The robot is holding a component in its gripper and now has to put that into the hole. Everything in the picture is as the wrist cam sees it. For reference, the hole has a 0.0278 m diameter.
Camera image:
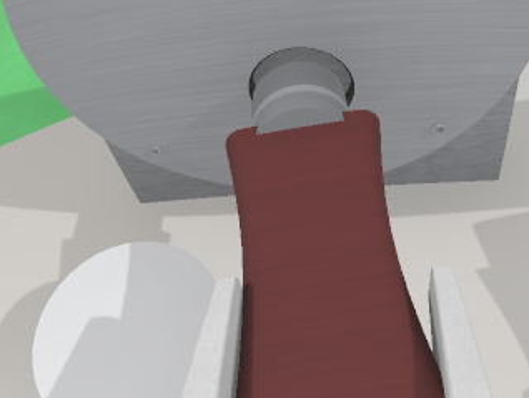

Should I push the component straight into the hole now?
Not yet. Swing the component's back end 6 deg left and 7 deg away from the camera, pivoting on its tip. Shift the component 3 mm away from the camera. Then slide it straight in.
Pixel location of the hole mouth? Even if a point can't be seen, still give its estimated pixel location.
(301, 89)
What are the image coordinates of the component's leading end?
(298, 98)
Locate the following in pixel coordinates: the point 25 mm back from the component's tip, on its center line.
(306, 160)
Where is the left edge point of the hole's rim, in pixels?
(251, 87)
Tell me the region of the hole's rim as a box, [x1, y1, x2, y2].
[251, 49, 351, 125]
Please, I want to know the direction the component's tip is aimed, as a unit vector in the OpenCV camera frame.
[-0.16, -0.78, 0.61]
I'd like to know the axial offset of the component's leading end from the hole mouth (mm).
6
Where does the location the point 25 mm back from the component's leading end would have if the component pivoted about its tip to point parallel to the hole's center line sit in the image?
(293, 169)
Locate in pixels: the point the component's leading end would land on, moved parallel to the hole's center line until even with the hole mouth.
(299, 82)
